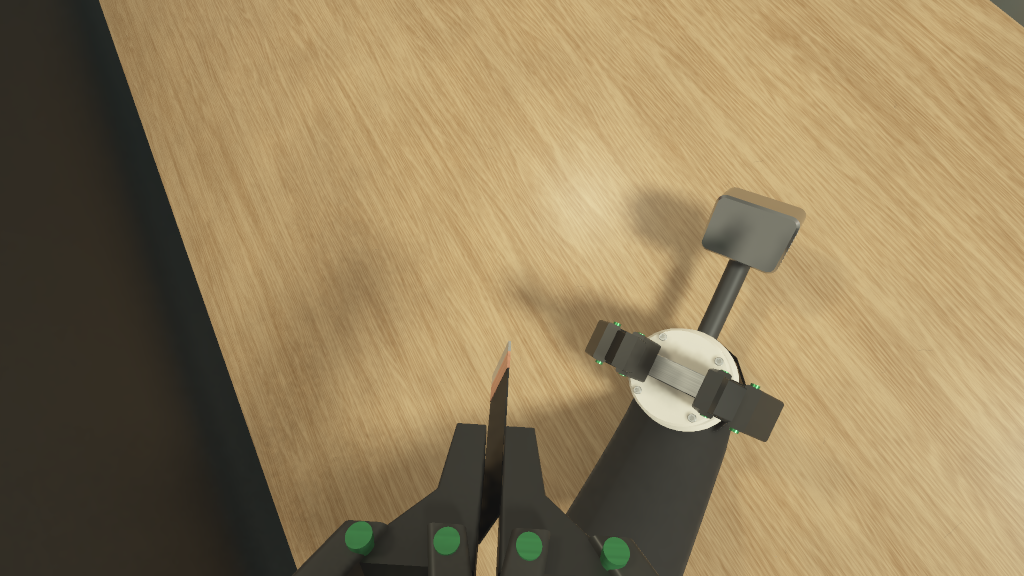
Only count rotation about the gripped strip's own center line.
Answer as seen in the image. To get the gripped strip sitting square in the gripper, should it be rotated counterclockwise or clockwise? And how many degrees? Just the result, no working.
counterclockwise, 15.2°
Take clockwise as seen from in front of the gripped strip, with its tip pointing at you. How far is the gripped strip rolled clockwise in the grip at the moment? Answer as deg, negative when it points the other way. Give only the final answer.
-15.2
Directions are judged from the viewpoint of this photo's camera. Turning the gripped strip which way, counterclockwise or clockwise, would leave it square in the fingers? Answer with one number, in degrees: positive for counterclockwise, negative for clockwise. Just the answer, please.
+15.2
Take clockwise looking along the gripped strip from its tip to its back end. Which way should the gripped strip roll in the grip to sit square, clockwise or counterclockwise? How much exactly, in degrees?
clockwise, 15.2°
